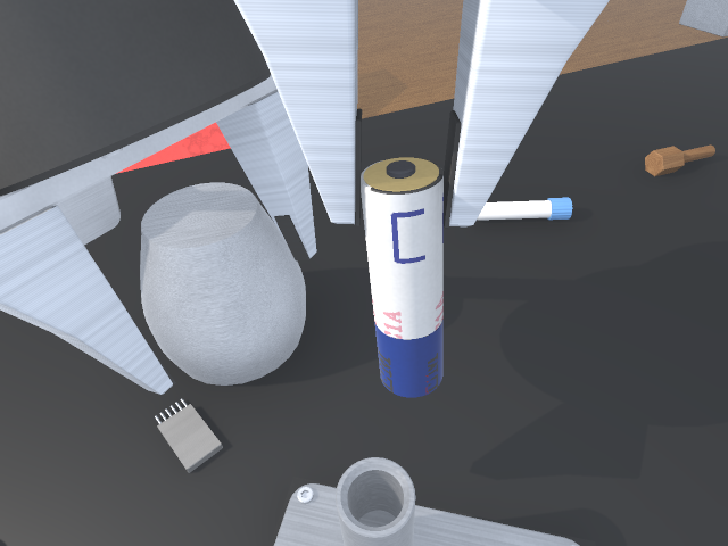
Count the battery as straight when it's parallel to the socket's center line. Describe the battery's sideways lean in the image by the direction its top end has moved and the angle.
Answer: Left, 2.7°

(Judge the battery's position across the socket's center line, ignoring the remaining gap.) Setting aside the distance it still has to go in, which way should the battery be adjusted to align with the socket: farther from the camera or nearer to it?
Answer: Nearer

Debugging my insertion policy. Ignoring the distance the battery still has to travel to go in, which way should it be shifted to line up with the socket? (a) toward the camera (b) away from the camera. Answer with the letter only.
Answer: a

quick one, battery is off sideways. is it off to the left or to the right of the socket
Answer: to the right

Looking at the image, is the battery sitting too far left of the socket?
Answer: No

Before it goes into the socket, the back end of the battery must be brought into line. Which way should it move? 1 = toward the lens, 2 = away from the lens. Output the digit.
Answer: 1

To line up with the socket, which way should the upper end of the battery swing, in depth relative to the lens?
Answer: Toward the lens

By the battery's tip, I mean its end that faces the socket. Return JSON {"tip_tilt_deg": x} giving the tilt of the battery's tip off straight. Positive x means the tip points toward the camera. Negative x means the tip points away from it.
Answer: {"tip_tilt_deg": 5.6}
